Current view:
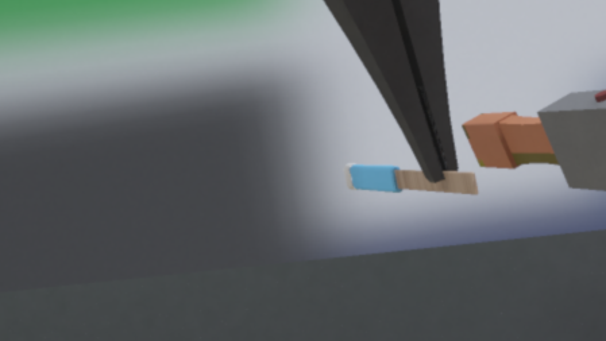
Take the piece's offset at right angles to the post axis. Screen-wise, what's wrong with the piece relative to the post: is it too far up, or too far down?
It's too far up on the screen.
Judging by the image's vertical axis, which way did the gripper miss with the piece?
Up
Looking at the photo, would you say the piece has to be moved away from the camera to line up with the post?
Yes
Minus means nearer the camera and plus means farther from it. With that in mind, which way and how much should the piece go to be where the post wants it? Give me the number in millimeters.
+9.4 mm
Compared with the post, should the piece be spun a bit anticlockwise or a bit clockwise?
clockwise
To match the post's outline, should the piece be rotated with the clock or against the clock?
with
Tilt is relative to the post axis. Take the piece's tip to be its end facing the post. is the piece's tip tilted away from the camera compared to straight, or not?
yes
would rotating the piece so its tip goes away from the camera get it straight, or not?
no
